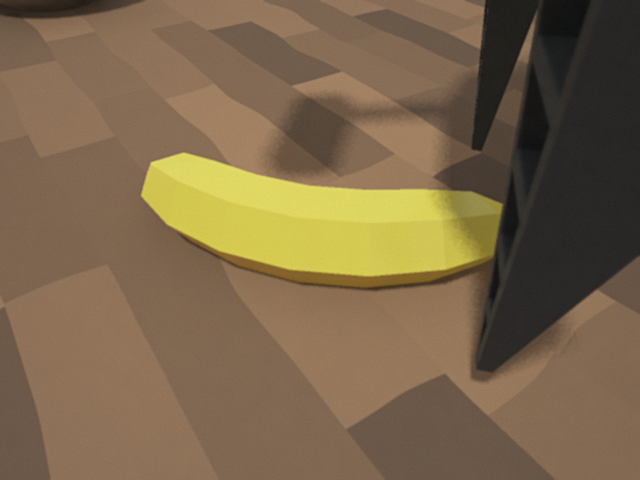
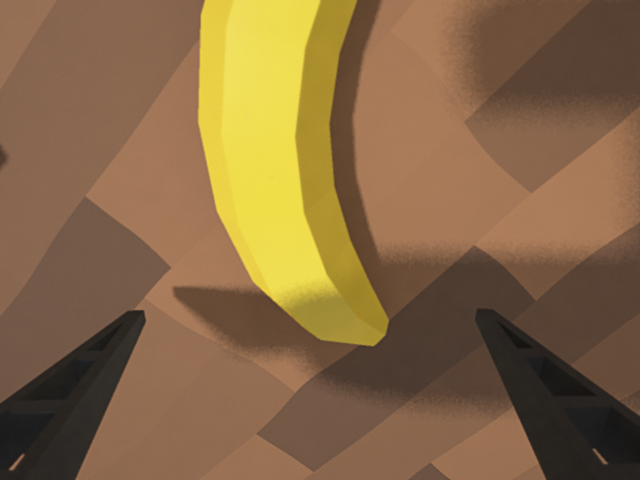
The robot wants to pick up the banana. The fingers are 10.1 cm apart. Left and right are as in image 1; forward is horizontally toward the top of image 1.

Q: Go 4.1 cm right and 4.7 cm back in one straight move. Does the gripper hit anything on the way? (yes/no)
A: no
